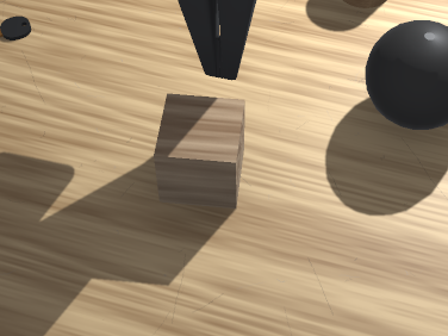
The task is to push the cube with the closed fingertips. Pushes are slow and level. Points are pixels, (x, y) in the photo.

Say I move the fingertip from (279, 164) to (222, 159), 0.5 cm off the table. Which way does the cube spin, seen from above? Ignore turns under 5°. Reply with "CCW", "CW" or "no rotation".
CCW
